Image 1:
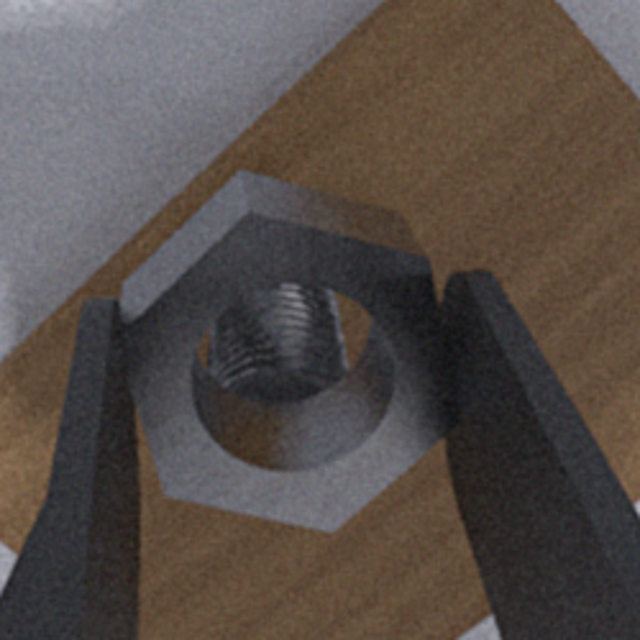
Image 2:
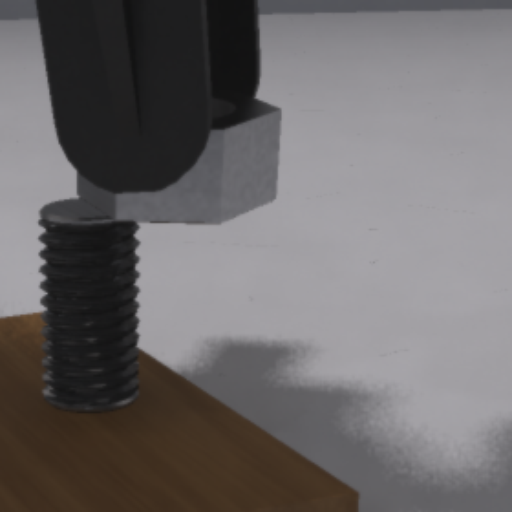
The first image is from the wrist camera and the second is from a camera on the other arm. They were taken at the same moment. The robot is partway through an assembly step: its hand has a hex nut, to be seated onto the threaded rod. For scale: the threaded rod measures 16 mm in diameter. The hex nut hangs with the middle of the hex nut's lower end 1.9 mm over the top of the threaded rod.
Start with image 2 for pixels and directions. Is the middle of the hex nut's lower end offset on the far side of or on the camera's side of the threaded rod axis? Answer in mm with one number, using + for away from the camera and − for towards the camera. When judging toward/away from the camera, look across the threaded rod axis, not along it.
-4.7
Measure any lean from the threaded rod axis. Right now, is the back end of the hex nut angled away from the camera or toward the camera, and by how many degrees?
Toward the camera, 4 degrees
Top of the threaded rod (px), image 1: [279, 443]
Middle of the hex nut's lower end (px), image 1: [280, 321]
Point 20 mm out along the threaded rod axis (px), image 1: [283, 561]
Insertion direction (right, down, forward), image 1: [0.02, -0.32, 0.95]
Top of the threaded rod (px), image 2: [88, 207]
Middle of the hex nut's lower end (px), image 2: [175, 198]
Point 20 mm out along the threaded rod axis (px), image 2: [86, 75]
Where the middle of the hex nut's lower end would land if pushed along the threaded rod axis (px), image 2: [175, 211]
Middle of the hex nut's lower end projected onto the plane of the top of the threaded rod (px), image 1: [280, 313]
